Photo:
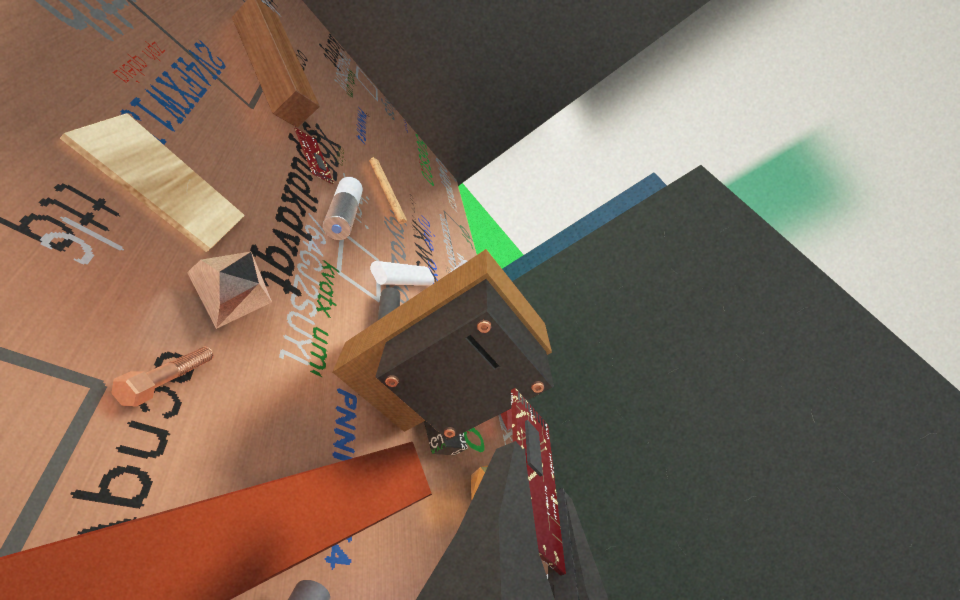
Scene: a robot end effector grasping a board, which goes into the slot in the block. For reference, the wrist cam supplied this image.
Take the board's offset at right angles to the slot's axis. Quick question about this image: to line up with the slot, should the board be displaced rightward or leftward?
It should be displaced leftward.
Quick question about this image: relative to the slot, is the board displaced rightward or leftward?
It's displaced rightward.
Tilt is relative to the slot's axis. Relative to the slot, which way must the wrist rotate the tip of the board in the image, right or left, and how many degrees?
Left, 3 degrees
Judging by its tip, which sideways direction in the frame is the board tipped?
Right
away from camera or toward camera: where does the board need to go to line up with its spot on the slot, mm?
away from camera, 10.0 mm
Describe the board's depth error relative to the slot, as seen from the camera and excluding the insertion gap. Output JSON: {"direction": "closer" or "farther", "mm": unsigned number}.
{"direction": "closer", "mm": 10.0}
